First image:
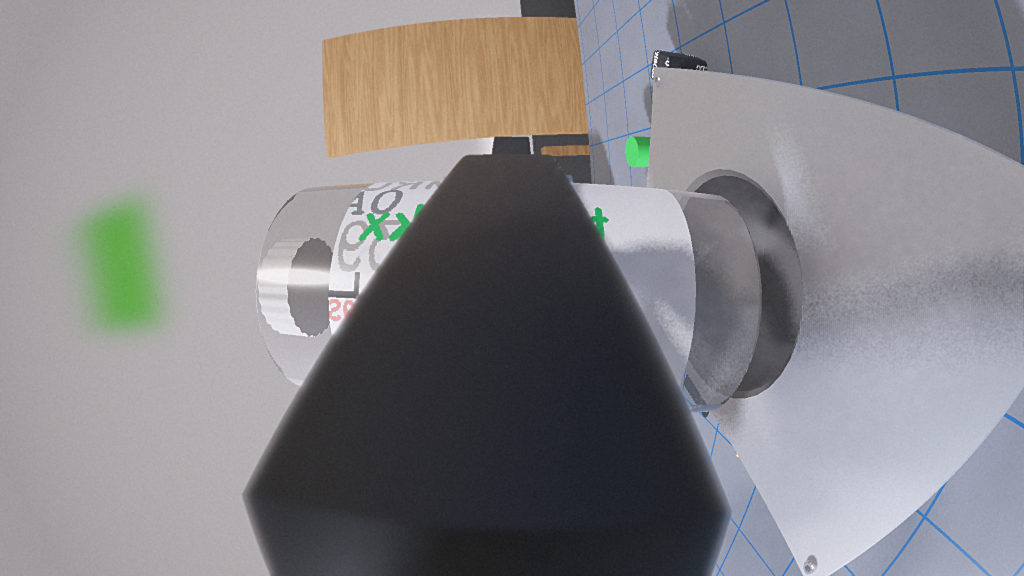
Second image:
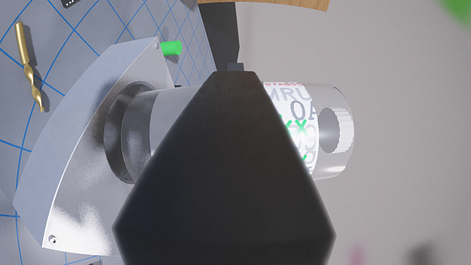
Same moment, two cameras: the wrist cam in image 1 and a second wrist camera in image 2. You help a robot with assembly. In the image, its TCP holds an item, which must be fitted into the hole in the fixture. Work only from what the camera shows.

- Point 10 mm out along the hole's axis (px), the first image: [695, 288]
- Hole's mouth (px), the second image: [141, 133]
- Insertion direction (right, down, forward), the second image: [-0.99, -0.10, 0.12]
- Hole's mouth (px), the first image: [720, 285]
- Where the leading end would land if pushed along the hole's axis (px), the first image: [729, 299]
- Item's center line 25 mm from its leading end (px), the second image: [180, 139]
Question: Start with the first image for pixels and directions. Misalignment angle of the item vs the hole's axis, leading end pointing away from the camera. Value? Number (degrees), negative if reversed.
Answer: -9
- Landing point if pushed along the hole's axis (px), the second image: [137, 139]
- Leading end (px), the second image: [146, 140]
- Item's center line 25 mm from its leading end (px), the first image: [632, 300]
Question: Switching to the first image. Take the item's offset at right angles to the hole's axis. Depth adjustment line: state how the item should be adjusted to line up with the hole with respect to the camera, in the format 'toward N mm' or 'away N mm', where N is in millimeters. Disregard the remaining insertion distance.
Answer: away 4 mm
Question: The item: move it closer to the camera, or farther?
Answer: Farther
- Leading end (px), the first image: [708, 303]
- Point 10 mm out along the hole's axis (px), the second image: [152, 134]
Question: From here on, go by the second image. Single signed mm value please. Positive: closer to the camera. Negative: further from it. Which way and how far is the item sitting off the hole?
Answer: 4
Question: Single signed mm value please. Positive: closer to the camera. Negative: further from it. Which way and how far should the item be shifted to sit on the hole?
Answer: -4
